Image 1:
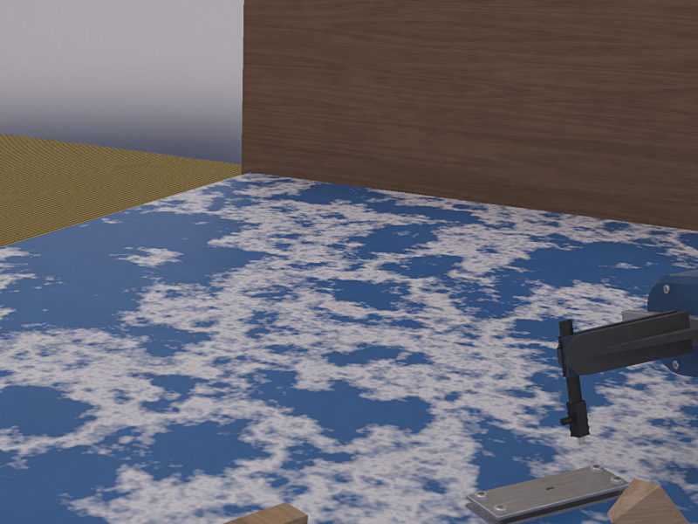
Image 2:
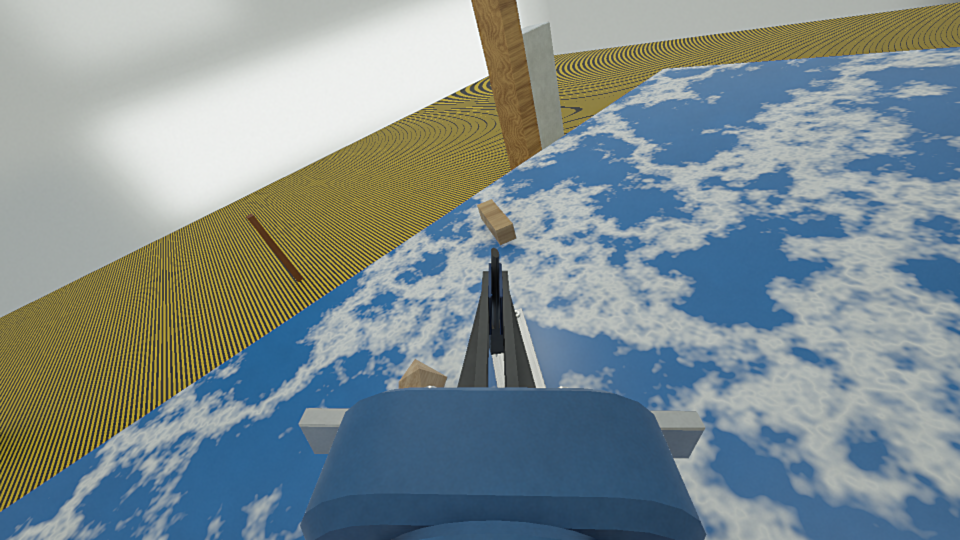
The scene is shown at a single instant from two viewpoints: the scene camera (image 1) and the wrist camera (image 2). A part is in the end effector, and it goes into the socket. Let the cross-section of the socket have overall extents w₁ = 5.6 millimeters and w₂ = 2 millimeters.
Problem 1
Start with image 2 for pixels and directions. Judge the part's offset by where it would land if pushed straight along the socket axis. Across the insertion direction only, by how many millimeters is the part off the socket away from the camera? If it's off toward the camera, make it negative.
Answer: -10 mm

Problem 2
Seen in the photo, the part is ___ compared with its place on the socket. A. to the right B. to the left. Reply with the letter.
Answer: B

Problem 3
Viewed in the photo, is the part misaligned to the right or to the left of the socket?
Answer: Left

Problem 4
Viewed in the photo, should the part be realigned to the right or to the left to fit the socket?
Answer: Right

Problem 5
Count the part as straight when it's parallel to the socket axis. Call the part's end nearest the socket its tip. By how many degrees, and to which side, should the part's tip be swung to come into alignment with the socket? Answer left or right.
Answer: 15 degrees, right

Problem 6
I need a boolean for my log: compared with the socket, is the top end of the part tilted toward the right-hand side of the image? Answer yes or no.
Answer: yes

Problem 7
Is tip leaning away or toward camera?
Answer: toward

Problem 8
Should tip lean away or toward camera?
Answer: away
